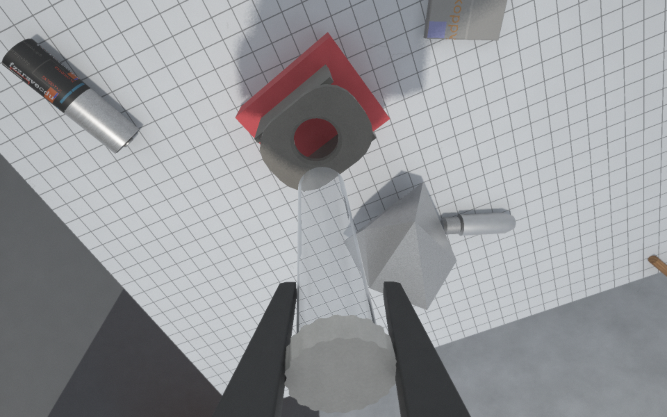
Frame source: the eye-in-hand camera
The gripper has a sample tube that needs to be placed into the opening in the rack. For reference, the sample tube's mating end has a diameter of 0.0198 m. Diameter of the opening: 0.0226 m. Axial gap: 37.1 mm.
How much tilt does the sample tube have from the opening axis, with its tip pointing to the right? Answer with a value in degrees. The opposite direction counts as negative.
0
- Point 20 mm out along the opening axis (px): [318, 156]
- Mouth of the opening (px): [316, 141]
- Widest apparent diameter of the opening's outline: 45 px
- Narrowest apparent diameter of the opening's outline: 43 px
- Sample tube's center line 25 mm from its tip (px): [324, 218]
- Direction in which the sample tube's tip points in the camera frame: [-0.07, -0.48, 0.87]
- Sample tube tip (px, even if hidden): [321, 187]

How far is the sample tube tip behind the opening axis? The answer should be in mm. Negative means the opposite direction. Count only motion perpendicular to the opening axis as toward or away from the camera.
7.1

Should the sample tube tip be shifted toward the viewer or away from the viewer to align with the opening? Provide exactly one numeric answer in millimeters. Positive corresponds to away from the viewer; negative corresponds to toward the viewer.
-7.1
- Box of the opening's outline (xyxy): [293, 119, 339, 162]
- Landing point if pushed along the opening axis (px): [318, 154]
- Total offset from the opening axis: 7.1 mm
